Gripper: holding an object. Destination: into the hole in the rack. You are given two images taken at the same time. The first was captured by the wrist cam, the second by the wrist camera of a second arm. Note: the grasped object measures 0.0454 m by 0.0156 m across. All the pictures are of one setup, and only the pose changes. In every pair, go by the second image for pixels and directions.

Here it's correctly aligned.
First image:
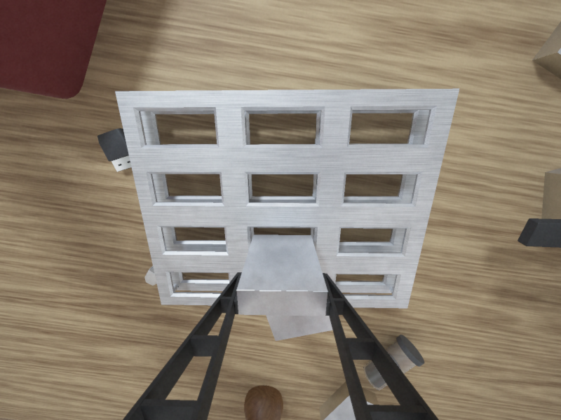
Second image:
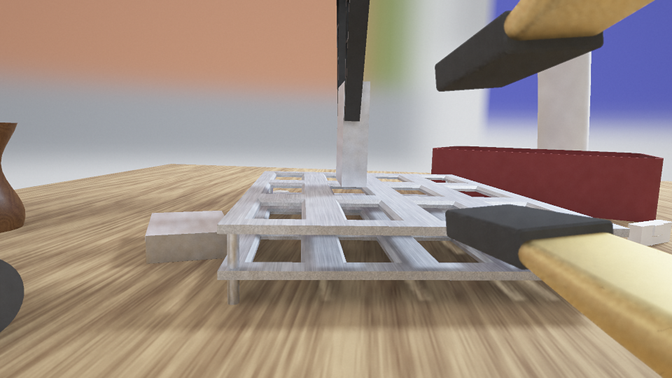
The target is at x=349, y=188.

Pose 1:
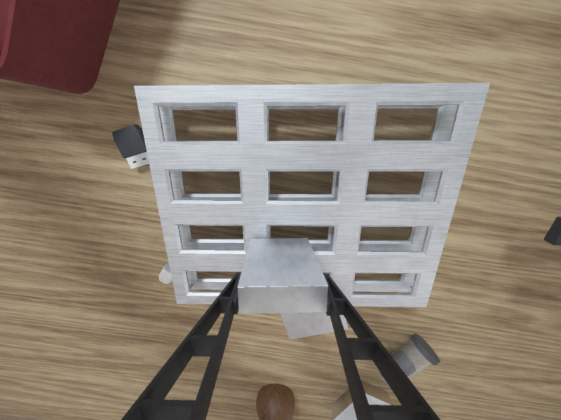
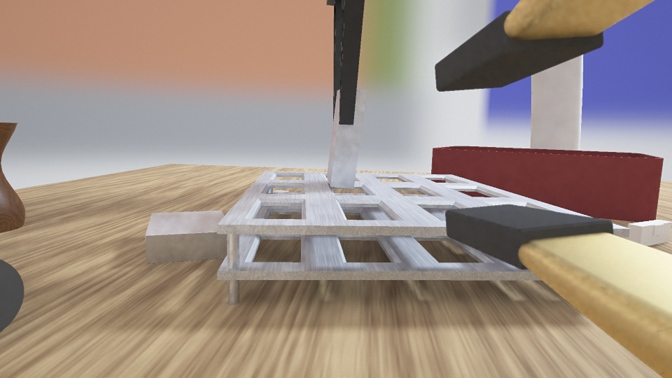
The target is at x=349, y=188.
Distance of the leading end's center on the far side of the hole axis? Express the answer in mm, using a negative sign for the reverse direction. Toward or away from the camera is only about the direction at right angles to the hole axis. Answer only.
+17
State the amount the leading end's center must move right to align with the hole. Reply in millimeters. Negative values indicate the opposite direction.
+7
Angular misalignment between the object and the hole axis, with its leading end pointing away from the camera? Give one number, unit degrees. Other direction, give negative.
+2.0
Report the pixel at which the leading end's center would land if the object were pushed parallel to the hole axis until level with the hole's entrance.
x=339, y=185
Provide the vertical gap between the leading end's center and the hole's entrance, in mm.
2 mm

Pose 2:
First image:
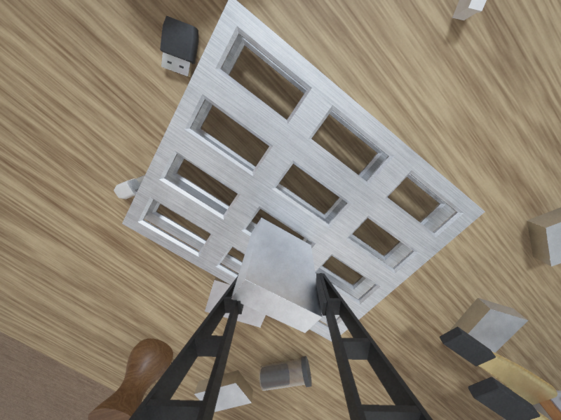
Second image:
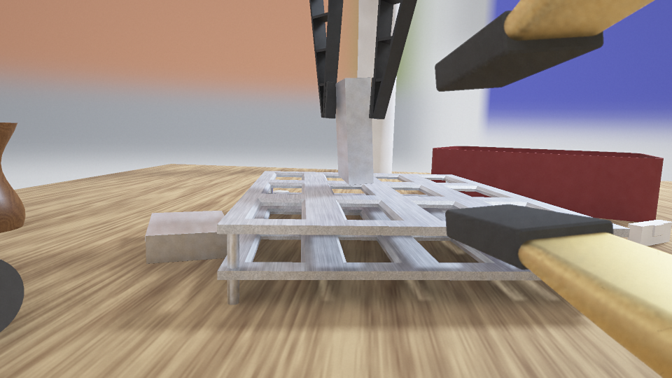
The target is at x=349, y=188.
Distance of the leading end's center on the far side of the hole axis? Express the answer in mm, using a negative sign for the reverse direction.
0
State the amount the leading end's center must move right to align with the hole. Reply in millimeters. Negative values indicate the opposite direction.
-3
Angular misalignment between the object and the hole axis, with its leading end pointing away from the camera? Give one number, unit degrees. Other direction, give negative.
+2.1
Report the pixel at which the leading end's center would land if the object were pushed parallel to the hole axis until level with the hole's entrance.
x=354, y=189
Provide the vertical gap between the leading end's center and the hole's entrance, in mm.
7 mm

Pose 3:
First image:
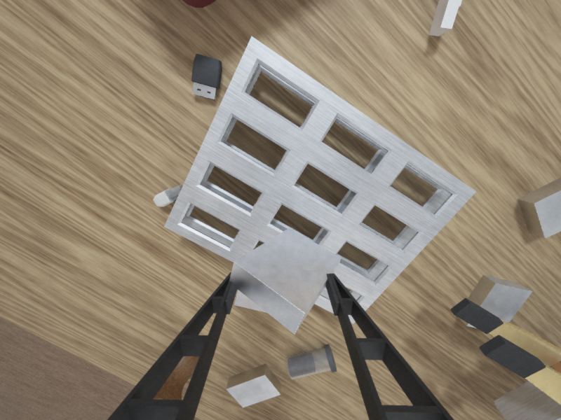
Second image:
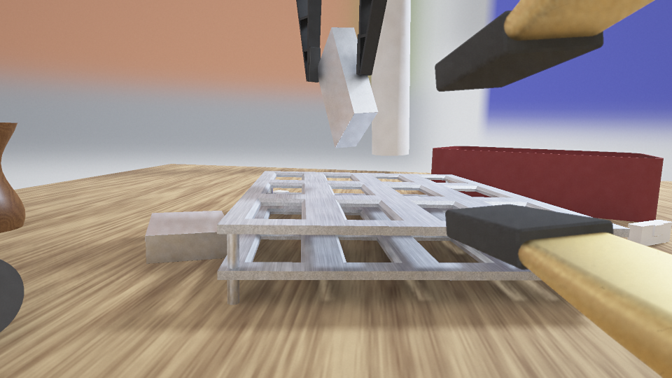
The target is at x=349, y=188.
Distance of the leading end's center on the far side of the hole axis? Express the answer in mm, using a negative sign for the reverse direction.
-5
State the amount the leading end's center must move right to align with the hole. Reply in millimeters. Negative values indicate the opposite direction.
-2
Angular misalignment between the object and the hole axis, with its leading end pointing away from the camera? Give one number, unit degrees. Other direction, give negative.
-26.7
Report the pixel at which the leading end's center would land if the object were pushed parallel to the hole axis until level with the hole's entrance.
x=353, y=190
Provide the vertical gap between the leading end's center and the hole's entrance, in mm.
38 mm
